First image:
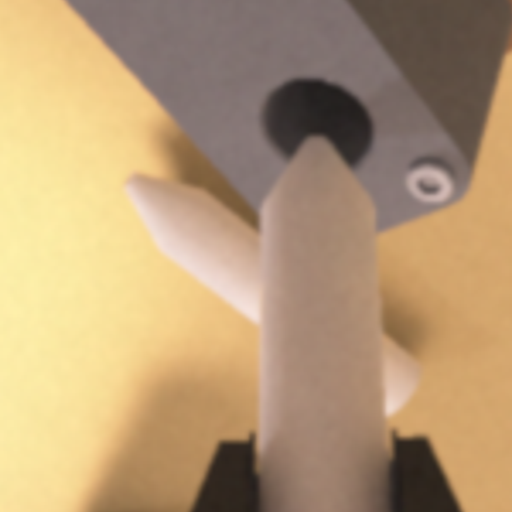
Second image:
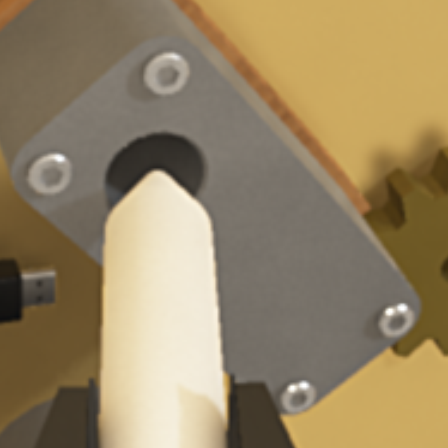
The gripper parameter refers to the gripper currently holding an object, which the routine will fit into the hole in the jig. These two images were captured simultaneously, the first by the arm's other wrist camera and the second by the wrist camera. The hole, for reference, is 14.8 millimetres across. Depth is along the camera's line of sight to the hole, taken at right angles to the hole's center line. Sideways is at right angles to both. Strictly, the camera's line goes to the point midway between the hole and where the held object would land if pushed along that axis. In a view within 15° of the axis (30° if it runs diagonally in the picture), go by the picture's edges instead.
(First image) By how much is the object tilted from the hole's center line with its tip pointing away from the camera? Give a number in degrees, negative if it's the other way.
5

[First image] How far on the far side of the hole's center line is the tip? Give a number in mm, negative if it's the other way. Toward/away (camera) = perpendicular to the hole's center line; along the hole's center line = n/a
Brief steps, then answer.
The first image: tip at (316, 146), hole at (317, 128)
The second image: tip at (157, 181), hole at (155, 180)
Let g be the gap along the axis, d the offset away from the first image's camera, and s the offset to the right in the first image
s ≈ 0.7 mm
In the first image it looks 2.2 mm out along the axis: 0.68 g + 0.73 d = 2.2
In the second image it looks 0.3 mm out along the axis: 0.58 g - 0.64 d - 0.51 s = 0.3
Solving: g = 2.2 mm, d = 1.0 mm
Answer: 1.0

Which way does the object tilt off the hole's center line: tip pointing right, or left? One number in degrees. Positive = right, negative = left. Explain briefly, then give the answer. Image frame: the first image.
Tip at (316, 146)
50 mm back along its center line: (323, 461)
If it were straight, that would be at (205, 454)
The difference has a component of 112.4 px right
At about 9.13 px/mm, that's 112.4 / 9.13 = 12.3 mm
Its back end leans asin(12.3 / 50) = 14° that way, so its tip points left
Answer: -14

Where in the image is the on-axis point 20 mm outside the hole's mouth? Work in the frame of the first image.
(277, 238)

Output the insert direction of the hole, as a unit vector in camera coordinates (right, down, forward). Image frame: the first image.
[0.25, -0.83, 0.50]

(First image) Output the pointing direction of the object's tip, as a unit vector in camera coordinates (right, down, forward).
[-0.01, -0.85, 0.53]

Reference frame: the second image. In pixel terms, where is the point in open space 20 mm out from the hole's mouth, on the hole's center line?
(196, 257)

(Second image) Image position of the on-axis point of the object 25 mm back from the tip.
(159, 289)

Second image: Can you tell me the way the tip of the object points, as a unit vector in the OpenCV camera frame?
[-0.01, -0.72, 0.69]

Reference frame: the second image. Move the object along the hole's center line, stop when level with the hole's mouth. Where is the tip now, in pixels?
(152, 174)

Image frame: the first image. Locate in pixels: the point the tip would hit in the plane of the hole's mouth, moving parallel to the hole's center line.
(320, 135)

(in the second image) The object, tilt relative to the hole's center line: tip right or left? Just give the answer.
right

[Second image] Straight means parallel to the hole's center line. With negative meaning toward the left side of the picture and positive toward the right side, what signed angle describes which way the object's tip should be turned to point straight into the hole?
-14°
